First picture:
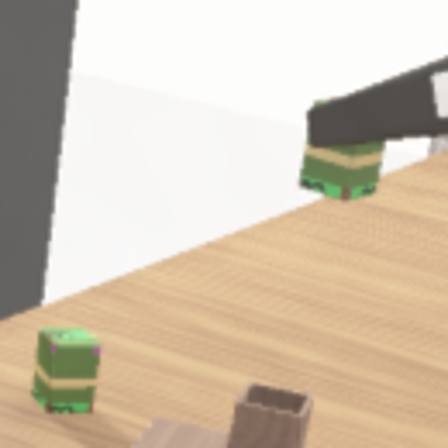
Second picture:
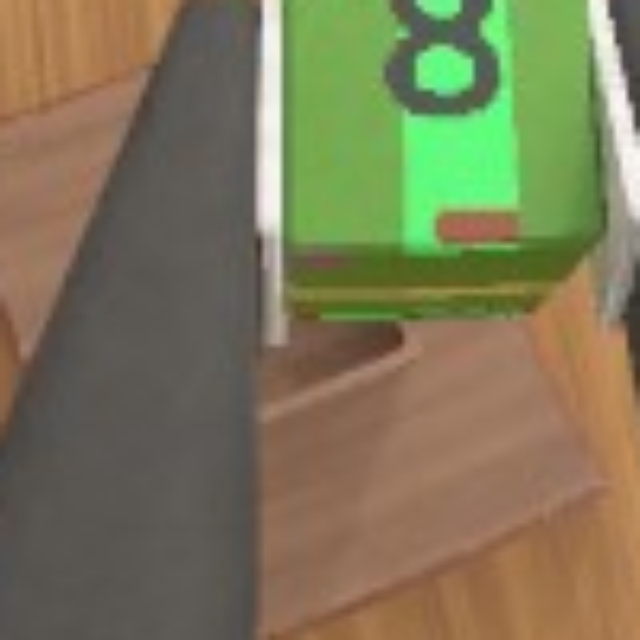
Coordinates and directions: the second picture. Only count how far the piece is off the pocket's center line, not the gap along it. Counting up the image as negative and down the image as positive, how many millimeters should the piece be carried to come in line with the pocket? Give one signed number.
-3 mm

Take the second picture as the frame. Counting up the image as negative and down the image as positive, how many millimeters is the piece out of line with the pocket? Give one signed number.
+3 mm

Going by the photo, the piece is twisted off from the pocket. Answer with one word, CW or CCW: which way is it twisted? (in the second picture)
CW

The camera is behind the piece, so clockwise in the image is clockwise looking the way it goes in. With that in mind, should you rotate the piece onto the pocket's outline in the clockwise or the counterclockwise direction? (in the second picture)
Rotate it in the counterclockwise direction.

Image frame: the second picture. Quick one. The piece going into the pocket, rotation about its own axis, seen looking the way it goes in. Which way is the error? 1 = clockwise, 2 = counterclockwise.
1

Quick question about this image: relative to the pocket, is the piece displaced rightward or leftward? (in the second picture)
It's displaced rightward.

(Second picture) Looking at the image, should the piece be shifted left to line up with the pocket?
Yes
